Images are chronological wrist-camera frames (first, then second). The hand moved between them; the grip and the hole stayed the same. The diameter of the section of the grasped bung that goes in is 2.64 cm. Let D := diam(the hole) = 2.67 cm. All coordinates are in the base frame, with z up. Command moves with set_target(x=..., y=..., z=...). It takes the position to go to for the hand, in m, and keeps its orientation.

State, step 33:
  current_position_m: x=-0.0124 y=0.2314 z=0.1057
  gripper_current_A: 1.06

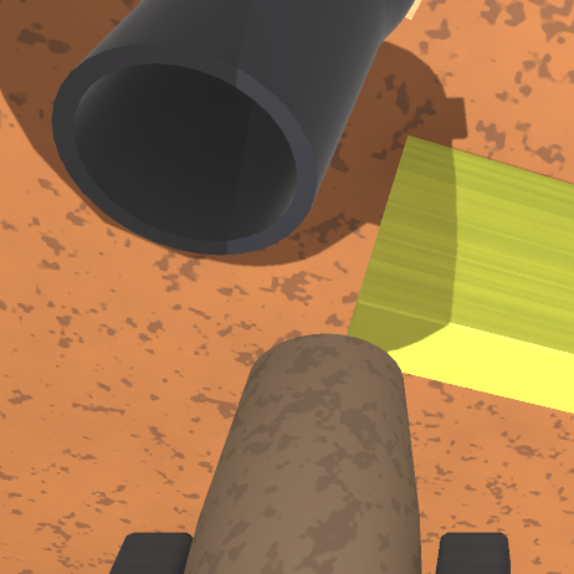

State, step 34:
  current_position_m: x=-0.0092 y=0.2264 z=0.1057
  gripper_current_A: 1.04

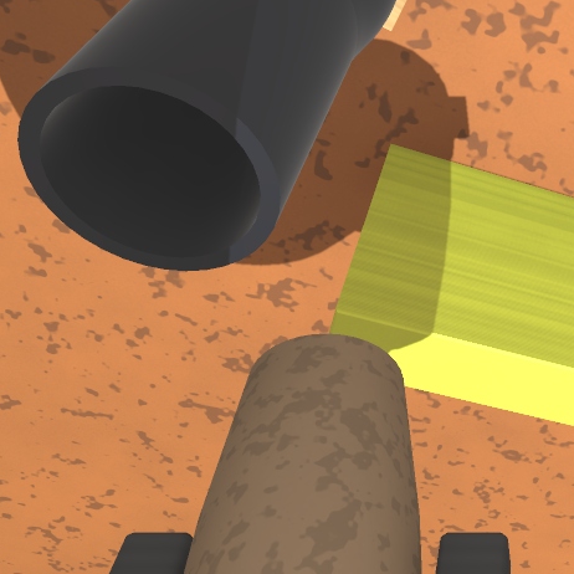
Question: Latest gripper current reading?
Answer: 1.04 A
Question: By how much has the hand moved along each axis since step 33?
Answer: x=0.0032 y=-0.0050 z=0.0000
